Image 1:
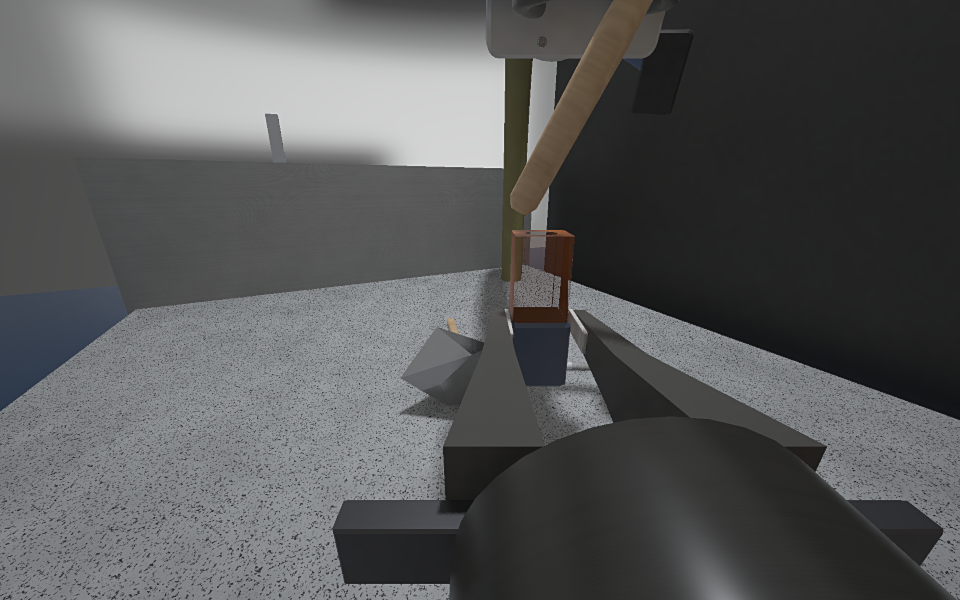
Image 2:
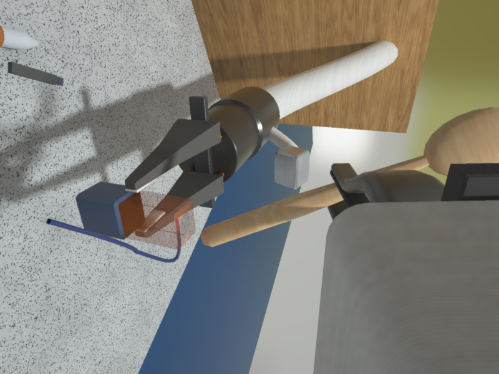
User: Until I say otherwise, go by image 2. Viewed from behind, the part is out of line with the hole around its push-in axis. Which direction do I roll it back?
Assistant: Counterclockwise
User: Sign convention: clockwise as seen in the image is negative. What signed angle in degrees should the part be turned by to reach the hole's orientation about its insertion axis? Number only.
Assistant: 17.3
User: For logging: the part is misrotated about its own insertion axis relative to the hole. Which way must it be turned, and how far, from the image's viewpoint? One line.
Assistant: counterclockwise 17.3 degrees
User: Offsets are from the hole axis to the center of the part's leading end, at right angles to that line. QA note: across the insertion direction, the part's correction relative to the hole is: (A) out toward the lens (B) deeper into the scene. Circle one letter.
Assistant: A
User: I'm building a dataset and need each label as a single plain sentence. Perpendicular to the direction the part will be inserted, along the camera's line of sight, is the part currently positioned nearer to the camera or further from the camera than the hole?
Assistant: It is positioned further from the camera.
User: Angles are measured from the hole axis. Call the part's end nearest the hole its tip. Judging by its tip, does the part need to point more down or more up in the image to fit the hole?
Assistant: up
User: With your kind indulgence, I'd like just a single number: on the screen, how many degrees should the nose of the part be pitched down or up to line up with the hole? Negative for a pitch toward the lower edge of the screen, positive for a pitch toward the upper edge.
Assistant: +26.9°
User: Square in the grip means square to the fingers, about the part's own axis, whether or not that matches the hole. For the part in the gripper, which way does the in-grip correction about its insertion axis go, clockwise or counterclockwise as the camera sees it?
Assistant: counterclockwise
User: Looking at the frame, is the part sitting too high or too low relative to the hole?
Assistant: Too low
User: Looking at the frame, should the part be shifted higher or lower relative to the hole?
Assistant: Higher
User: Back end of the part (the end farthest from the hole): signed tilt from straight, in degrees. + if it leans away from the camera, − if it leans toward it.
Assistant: -8.5°
